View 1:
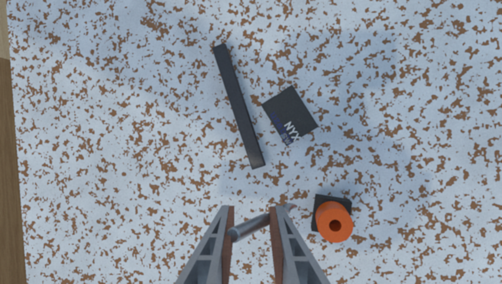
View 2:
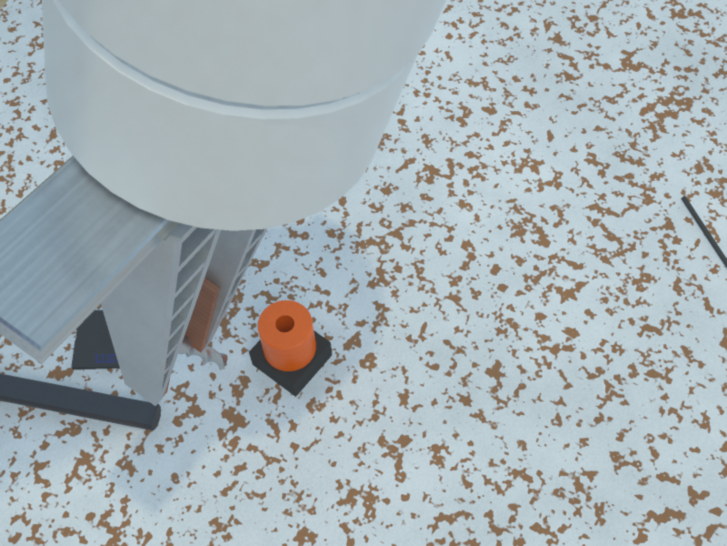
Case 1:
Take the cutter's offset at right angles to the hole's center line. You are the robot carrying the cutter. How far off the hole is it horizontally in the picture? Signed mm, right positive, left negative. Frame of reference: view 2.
-23.8 mm

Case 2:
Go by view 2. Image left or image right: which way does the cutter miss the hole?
Image left

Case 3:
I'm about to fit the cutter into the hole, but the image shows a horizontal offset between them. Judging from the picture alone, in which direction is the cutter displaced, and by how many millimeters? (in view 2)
Left, 23.8 mm.

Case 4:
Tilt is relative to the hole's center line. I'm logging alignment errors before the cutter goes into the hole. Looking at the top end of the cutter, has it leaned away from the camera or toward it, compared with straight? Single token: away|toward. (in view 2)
toward

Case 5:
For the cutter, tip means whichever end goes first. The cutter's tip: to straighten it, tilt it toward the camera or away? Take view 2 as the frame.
Toward, by 12°.

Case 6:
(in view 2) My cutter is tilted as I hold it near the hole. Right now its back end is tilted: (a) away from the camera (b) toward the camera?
b

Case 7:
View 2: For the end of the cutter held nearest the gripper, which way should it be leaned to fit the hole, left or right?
right

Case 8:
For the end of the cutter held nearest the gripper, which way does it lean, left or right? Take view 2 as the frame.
left

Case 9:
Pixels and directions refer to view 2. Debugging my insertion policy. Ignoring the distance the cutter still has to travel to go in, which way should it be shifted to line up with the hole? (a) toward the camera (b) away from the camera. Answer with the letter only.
b

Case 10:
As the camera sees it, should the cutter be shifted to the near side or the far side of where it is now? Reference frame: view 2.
the far side
